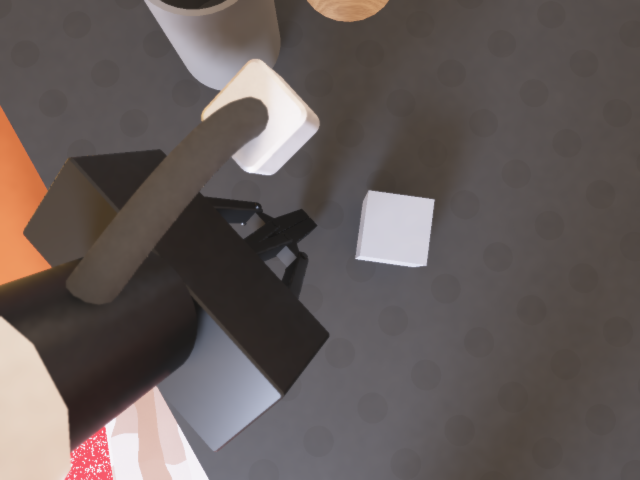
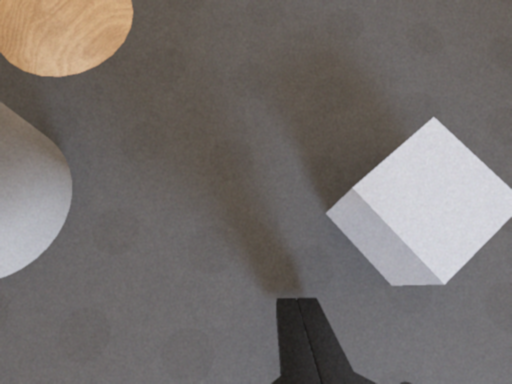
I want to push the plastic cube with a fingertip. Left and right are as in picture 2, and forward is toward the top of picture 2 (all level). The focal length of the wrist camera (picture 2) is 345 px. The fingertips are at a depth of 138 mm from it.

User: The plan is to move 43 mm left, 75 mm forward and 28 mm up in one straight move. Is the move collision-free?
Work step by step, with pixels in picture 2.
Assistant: Path of the gripper's tip: (296, 308) to (186, 102)
Height above the table: 7 mm to 35 mm
Nothing is in the way.
Answer: Yes

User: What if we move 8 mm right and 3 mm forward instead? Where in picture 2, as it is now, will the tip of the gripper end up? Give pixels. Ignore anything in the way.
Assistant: (317, 301)

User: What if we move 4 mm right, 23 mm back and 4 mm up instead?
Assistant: (310, 373)

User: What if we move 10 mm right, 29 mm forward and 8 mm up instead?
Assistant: (322, 232)
